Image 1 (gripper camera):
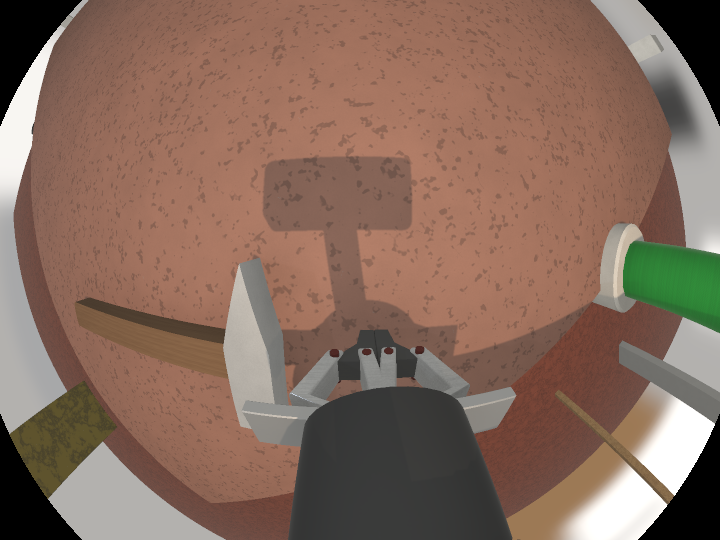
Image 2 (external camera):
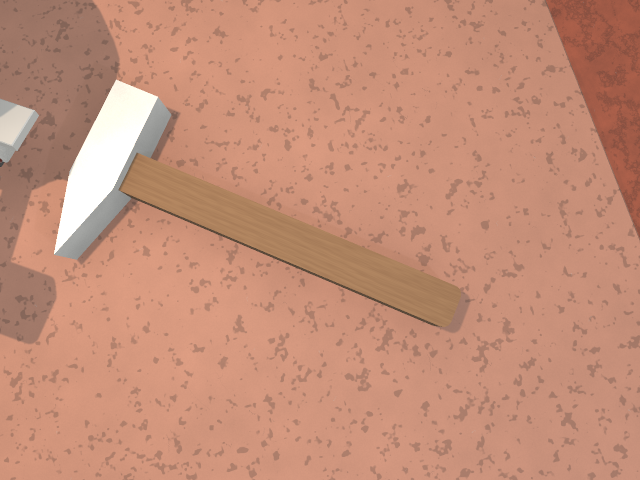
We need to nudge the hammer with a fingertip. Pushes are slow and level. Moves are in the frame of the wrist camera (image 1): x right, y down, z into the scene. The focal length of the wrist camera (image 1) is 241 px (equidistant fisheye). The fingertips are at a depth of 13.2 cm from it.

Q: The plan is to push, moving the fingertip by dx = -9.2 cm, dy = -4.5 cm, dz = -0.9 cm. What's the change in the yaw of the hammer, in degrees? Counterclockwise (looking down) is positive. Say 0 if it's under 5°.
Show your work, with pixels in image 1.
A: The push goes from (373, 338) to (214, 258).
In image 1, it goes mostly left.
The center of mass is at (238, 362).
The push's line passes above the center of mass.
Pushing left, above the center of mass, turns it counterclockwise.
Answer: 28
